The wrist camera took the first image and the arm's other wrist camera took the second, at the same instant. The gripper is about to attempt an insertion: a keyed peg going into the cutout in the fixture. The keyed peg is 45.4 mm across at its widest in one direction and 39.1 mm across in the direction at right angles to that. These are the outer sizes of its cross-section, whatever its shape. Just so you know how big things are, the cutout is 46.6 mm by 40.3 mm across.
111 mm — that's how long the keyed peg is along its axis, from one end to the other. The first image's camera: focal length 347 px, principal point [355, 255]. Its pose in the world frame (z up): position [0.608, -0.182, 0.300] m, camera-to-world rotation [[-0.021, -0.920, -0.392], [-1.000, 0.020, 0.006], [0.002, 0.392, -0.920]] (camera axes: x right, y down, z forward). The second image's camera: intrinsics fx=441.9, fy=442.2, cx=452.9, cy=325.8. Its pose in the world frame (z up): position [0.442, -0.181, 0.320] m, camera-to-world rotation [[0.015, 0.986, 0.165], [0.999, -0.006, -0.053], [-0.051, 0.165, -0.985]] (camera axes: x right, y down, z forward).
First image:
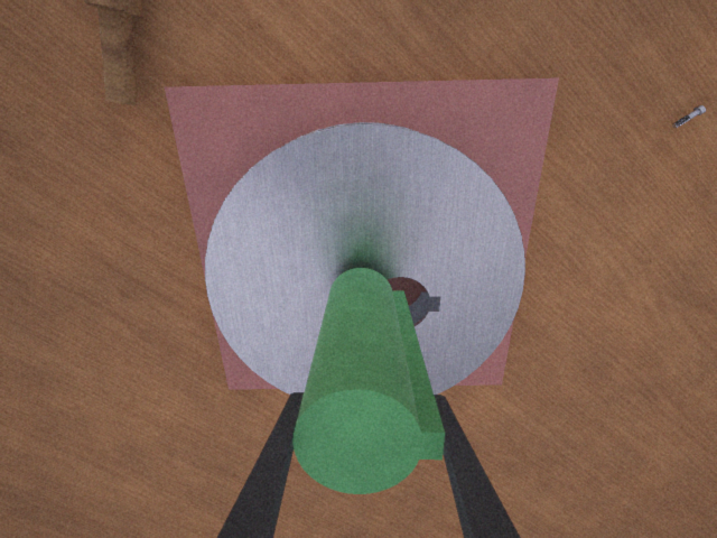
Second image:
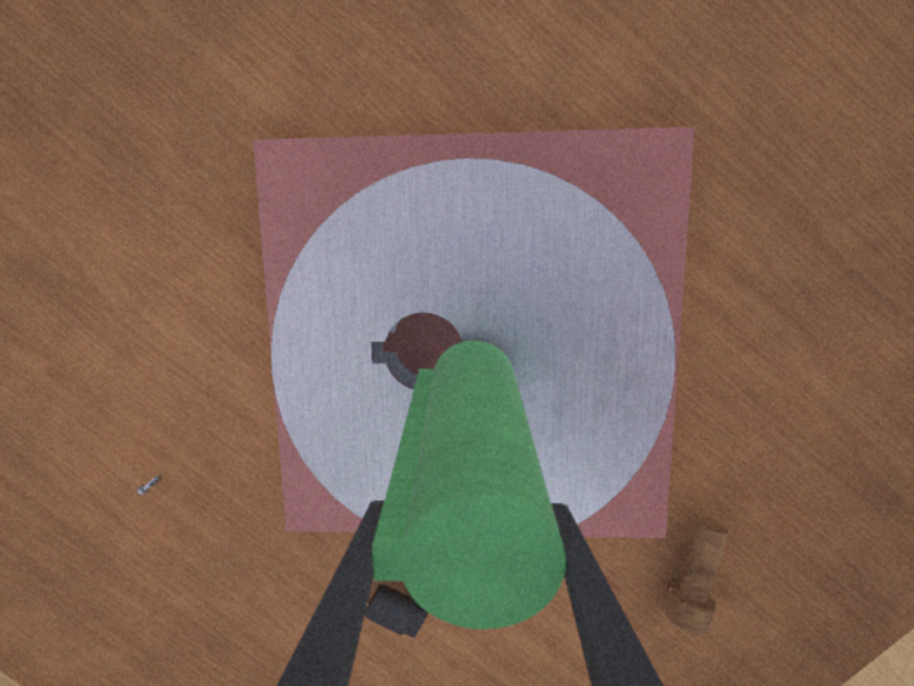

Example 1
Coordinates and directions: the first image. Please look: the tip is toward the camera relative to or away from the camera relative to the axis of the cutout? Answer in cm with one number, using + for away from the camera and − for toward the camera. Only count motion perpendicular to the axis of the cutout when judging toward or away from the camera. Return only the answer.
-1.40
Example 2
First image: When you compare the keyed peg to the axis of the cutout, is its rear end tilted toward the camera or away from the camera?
toward
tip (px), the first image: [361, 298]
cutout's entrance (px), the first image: [399, 304]
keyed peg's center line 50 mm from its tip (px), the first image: [360, 340]
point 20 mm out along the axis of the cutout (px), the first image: [403, 322]
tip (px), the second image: [473, 379]
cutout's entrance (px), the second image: [423, 352]
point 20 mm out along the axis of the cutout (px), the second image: [418, 362]
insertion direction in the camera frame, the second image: [0.05, -0.17, 0.98]
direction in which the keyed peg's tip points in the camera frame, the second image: [0.02, -0.28, 0.96]
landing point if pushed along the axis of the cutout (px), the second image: [473, 373]
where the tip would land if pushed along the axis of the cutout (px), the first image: [360, 290]
